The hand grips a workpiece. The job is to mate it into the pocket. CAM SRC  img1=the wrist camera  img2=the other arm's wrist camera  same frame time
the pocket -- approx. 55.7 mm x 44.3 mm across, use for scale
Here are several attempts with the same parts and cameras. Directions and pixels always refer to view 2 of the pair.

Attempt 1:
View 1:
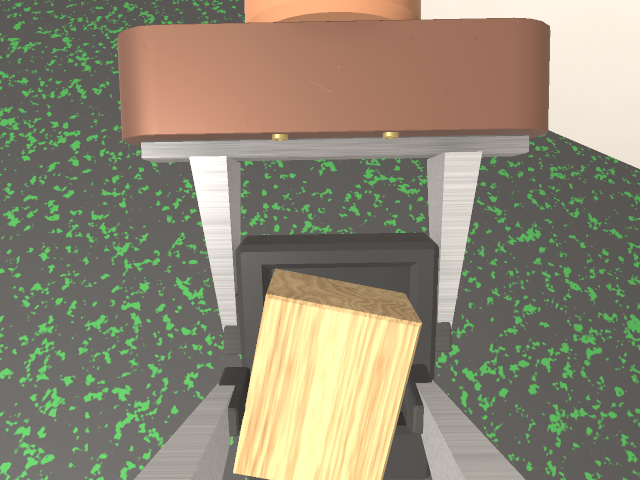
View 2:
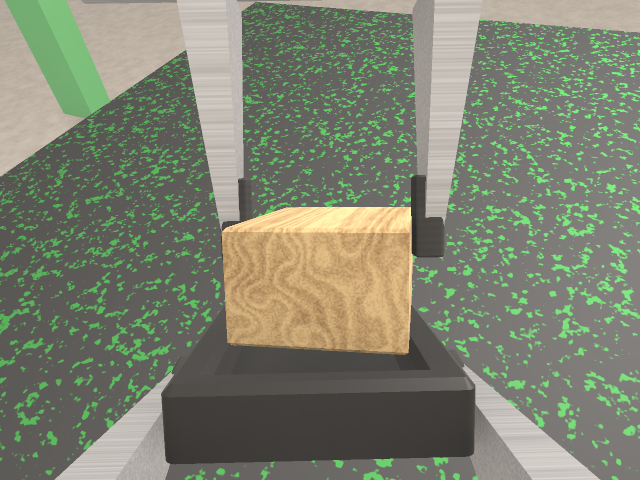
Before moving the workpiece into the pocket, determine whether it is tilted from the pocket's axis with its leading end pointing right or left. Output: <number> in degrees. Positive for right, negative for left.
0

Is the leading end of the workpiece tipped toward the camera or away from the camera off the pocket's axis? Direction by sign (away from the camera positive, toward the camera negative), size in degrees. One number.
+1

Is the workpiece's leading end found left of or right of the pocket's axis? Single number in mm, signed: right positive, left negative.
+5.4

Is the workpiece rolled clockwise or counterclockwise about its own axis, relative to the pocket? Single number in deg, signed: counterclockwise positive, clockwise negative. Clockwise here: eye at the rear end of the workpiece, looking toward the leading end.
-12
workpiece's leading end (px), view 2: (334, 315)
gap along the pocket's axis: 3.5 mm

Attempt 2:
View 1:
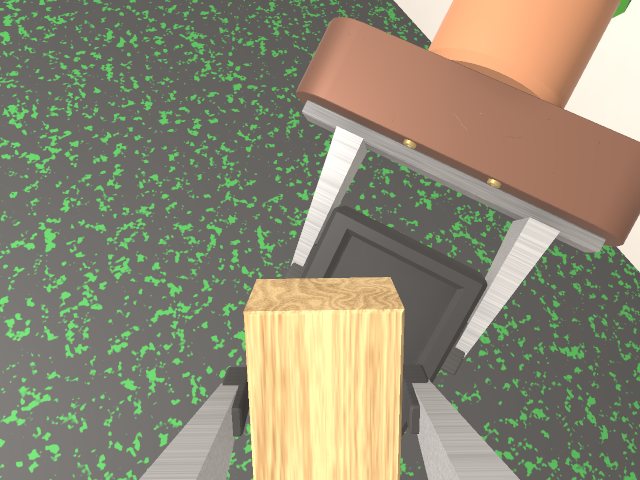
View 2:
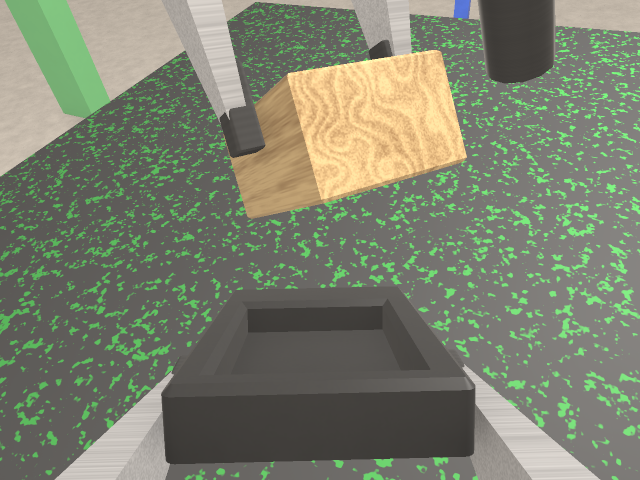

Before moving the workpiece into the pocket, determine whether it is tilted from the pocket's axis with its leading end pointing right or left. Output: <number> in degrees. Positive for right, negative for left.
+14

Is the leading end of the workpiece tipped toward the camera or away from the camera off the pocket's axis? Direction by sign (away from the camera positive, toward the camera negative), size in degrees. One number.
-1

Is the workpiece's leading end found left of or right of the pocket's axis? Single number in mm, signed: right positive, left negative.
+8.8

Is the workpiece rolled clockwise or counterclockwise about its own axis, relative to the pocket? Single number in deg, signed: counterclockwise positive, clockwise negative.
+26
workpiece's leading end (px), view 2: (345, 193)
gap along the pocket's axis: 35.8 mm
